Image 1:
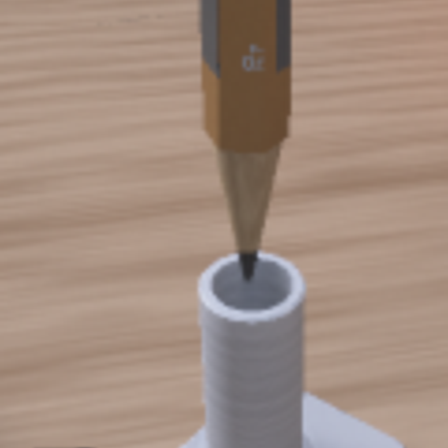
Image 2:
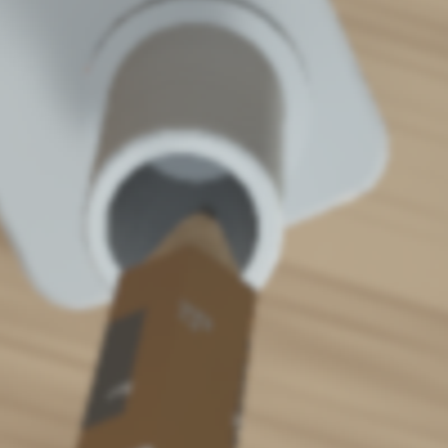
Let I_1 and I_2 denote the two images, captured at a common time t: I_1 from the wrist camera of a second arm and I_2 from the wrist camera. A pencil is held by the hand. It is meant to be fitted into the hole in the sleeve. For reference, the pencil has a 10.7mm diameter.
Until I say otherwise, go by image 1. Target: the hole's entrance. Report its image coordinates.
(252, 284)

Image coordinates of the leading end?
(248, 280)

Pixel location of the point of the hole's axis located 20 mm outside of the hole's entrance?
(250, 165)

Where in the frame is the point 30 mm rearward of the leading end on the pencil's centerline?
(246, 82)

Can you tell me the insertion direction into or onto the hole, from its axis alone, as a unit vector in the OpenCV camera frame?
[-0.07, 0.75, 0.66]

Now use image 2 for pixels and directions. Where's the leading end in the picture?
(204, 211)

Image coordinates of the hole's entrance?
(182, 227)

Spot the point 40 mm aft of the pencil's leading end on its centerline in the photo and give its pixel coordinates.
(166, 411)

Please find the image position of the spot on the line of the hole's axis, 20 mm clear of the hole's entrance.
(172, 307)

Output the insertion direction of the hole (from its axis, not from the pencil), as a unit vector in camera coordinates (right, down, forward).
[-0.01, -0.33, 0.94]

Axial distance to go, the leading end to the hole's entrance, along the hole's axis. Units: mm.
3 mm

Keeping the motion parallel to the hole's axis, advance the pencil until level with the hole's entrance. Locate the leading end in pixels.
(205, 200)

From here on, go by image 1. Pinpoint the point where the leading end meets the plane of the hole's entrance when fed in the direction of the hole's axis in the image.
(248, 296)

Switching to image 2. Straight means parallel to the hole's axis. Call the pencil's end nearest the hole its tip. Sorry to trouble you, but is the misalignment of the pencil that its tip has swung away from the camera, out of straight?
No

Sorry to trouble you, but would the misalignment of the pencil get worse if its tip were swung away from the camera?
No

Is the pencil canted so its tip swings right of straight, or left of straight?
Right

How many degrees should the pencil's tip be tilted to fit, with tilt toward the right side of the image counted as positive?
-2°

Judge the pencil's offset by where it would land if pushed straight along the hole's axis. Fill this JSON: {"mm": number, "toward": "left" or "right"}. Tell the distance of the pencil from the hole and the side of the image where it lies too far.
{"mm": 1, "toward": "right"}

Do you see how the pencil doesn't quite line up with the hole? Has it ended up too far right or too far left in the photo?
It's ended up too far right.

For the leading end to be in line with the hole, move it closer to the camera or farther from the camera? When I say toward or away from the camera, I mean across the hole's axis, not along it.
farther

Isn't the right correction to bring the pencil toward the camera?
No

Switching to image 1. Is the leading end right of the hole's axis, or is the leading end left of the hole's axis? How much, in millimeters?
left, 1 mm
